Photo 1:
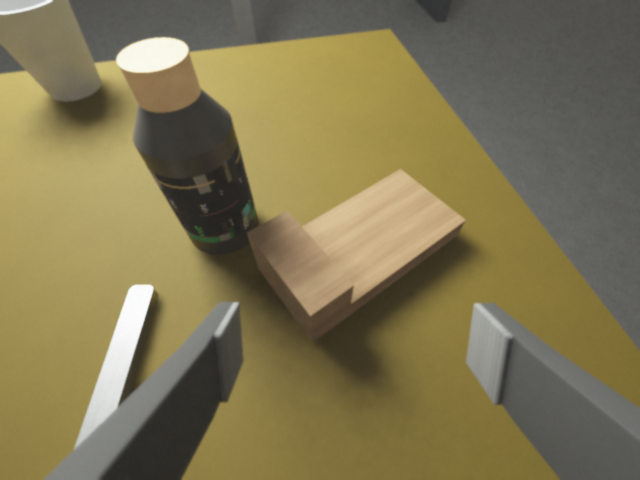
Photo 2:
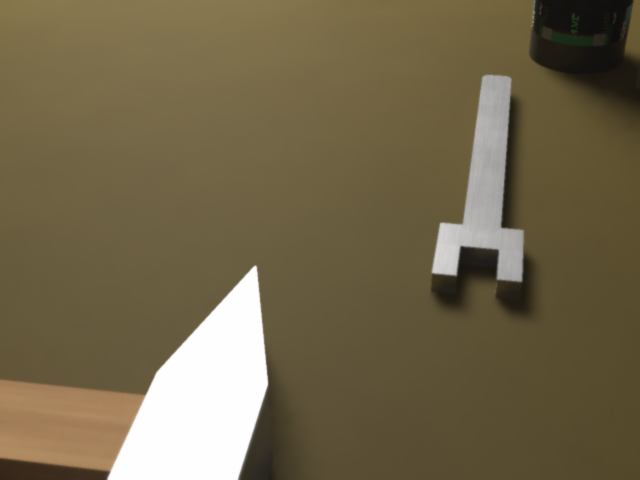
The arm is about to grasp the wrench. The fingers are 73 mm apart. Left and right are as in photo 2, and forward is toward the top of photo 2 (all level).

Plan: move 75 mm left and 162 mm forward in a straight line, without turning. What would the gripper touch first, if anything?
The bottle
